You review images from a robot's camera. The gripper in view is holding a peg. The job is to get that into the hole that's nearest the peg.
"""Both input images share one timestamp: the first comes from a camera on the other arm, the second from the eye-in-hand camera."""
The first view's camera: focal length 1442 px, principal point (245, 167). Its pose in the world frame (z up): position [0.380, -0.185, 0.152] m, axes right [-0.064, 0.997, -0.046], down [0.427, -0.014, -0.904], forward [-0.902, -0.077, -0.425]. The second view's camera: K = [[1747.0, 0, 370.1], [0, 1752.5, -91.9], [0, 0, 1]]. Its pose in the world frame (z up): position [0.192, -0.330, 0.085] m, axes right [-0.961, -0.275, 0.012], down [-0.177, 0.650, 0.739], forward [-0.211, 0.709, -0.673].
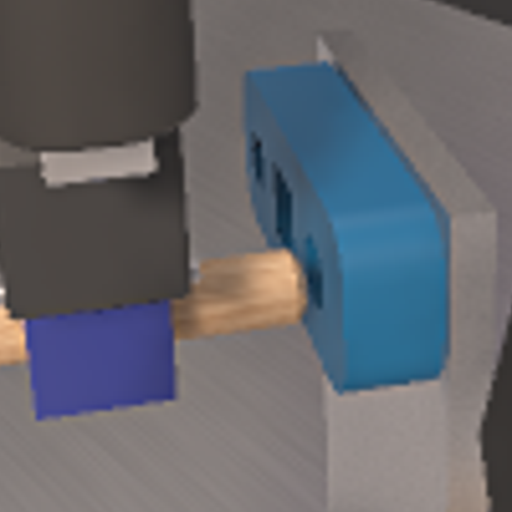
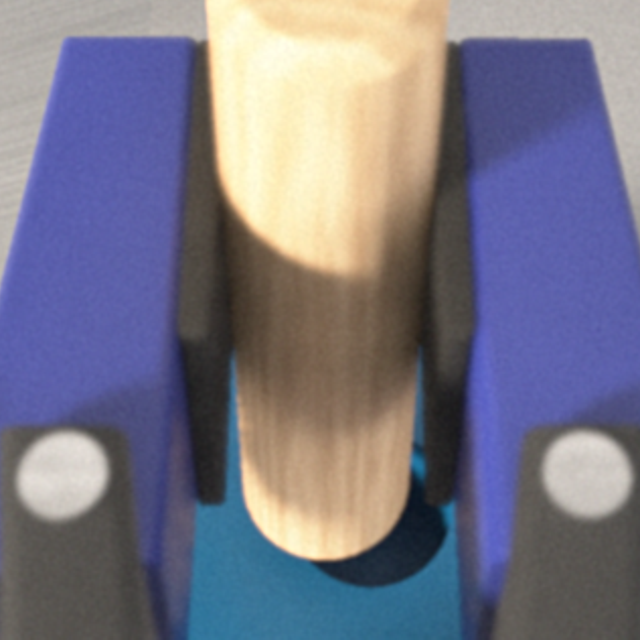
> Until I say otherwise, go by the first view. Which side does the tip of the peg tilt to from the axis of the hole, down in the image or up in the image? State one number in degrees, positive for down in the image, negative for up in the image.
0.0

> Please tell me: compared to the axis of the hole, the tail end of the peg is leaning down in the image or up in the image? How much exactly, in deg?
0.0°

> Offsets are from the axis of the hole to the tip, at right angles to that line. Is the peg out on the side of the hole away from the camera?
No

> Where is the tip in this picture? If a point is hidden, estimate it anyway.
(299, 285)

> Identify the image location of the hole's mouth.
(313, 272)

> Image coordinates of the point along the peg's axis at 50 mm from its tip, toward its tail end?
(17, 324)

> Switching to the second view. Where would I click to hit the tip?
(325, 485)

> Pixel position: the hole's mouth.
(370, 505)

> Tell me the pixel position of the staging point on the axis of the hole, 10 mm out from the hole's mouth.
(372, 452)

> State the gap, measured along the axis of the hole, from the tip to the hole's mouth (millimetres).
3.5 mm

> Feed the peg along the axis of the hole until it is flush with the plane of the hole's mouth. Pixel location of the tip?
(325, 503)

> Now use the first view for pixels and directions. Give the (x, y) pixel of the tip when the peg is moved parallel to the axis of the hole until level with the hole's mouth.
(318, 282)
